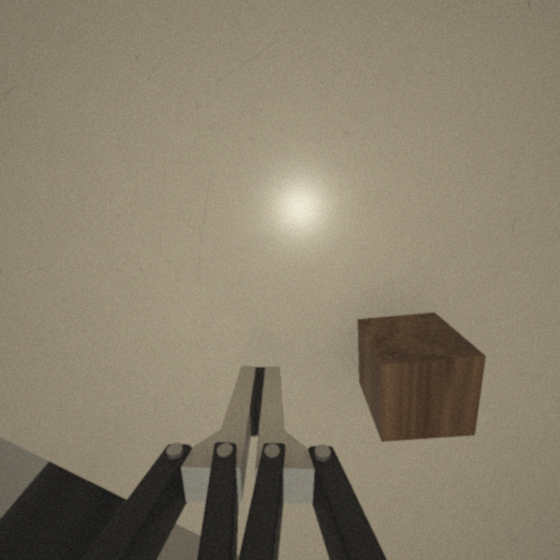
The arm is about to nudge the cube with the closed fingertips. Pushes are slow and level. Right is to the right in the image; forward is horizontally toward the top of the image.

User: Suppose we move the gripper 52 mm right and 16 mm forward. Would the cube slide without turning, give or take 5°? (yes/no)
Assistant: no

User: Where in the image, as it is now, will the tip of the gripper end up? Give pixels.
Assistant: (376, 350)

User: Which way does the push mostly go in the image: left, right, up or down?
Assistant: right

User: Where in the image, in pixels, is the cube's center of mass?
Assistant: (410, 371)

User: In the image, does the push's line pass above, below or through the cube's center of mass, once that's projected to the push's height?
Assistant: Above it

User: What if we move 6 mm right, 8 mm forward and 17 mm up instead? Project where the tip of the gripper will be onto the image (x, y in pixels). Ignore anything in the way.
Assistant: (272, 389)

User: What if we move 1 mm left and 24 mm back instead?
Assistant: (259, 421)

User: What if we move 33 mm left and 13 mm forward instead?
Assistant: (187, 355)
